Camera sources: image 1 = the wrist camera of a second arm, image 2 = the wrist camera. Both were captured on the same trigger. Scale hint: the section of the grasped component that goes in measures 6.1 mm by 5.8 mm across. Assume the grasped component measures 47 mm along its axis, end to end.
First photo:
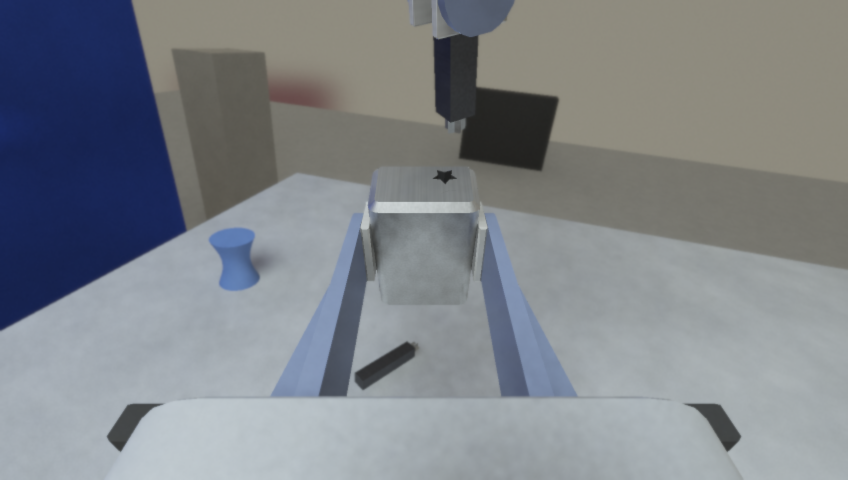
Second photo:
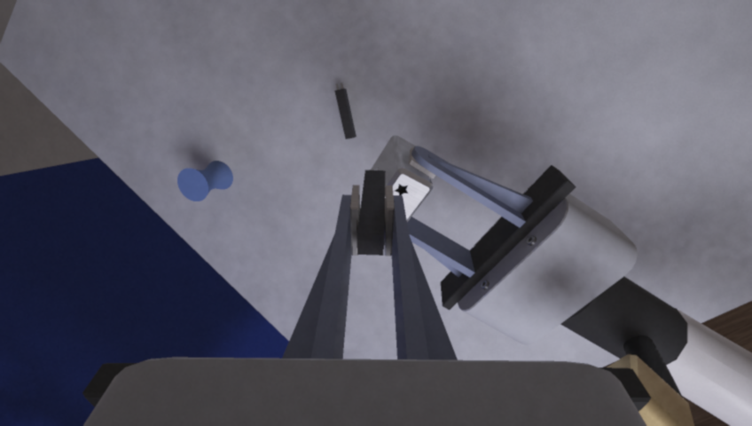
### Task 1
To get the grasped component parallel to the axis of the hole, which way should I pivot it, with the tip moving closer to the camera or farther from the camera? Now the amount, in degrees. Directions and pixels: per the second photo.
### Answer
farther, 1.0 degrees
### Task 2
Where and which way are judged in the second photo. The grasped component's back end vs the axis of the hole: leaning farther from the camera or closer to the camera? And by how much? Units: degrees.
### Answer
farther, 1.0 degrees
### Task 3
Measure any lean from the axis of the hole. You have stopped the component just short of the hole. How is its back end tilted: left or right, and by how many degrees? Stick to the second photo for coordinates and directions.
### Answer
Left, 3.4°
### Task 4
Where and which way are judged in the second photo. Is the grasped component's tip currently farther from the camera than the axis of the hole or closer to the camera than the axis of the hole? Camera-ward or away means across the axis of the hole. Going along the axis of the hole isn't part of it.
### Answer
closer
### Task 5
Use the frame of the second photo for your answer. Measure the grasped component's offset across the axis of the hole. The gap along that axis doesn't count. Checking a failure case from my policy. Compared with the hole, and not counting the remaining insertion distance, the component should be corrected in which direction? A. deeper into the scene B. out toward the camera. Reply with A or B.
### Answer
A
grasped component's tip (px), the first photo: (454,129)
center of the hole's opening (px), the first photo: (444,176)
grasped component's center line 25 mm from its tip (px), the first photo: (455,38)
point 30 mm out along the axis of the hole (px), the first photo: (450,65)
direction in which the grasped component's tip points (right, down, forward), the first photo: [0.05, 0.72, 0.69]
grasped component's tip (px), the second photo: (375,173)
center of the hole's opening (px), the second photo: (401,190)
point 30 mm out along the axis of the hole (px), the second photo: (408,228)
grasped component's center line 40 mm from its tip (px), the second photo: (371,230)
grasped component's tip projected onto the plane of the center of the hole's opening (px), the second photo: (375,168)
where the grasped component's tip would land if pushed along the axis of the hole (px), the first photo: (453,144)
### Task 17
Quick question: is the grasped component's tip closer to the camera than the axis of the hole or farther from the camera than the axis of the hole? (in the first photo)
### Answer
farther
